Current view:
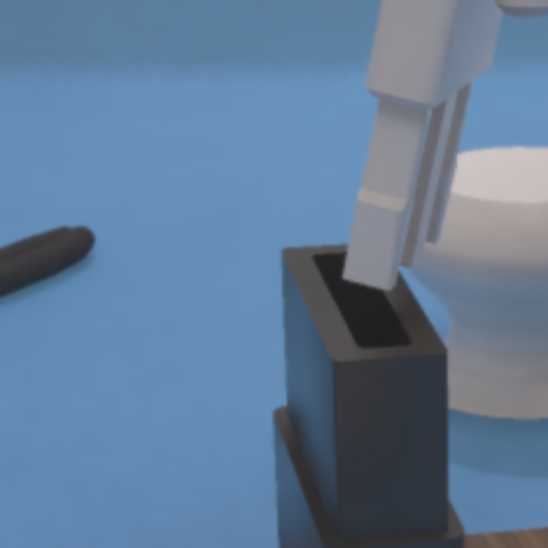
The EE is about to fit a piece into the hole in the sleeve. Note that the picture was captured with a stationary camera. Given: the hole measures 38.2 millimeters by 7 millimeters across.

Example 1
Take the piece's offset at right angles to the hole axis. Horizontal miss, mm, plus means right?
5 mm
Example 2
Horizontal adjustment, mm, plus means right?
-5 mm
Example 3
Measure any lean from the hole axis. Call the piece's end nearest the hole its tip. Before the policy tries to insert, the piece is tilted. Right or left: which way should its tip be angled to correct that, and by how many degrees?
Right, 12 degrees
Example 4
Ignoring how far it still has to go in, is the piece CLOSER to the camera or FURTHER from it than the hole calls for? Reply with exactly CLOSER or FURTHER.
FURTHER
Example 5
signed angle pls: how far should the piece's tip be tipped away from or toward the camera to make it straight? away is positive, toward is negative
+4°
